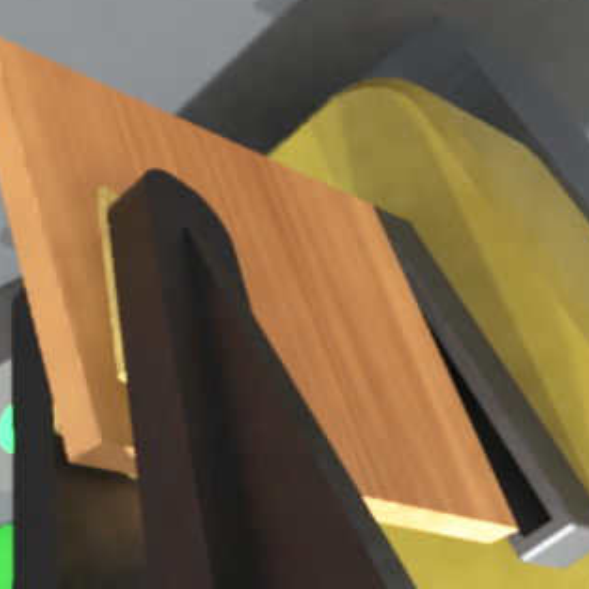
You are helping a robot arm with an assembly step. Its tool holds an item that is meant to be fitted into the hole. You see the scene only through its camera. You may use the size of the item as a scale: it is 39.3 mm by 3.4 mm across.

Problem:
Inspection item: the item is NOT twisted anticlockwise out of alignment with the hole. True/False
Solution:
True

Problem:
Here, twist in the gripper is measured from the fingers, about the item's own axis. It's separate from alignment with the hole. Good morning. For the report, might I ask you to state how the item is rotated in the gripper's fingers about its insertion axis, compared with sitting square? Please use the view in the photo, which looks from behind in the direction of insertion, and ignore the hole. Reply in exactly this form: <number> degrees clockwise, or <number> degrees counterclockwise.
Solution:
8 degrees clockwise

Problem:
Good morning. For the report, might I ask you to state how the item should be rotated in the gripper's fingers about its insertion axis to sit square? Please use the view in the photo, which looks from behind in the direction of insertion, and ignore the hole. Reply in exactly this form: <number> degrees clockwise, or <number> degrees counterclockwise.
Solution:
8 degrees counterclockwise

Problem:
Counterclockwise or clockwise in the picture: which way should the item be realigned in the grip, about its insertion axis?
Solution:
counterclockwise
